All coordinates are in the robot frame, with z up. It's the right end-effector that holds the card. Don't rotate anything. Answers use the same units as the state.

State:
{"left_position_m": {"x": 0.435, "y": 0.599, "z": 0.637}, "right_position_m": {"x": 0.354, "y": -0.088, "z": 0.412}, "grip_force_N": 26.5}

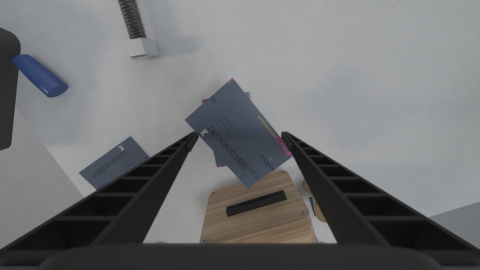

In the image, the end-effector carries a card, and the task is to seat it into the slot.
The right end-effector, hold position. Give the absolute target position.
{"x": 0.354, "y": -0.088, "z": 0.412}
